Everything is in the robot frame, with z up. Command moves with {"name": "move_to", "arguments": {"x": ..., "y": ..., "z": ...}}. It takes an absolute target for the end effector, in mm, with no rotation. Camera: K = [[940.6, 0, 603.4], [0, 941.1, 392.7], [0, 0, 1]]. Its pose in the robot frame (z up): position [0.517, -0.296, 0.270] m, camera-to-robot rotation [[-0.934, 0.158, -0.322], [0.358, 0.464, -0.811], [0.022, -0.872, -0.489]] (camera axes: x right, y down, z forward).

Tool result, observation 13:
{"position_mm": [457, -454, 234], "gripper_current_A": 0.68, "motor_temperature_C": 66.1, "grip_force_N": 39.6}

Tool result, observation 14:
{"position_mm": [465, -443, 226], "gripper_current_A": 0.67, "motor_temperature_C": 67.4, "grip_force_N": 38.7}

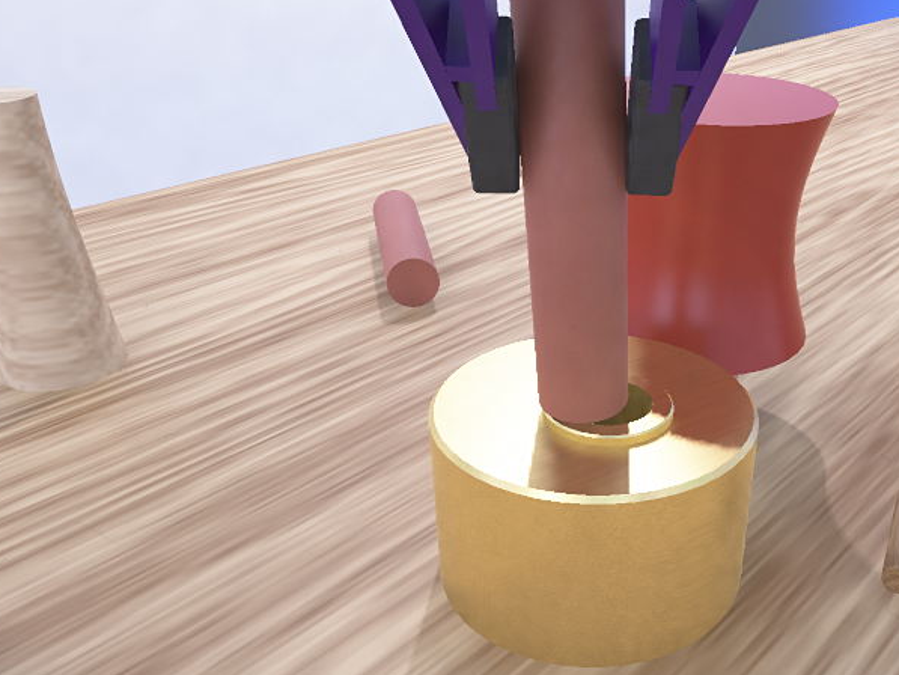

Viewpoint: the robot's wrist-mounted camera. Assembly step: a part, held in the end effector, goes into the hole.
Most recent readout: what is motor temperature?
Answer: 67.4 C
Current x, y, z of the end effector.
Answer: [465, -443, 226]
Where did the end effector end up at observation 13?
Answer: [457, -454, 234]
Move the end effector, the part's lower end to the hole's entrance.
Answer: {"name": "move_to", "arguments": {"x": 461, "y": -441, "z": 225}}
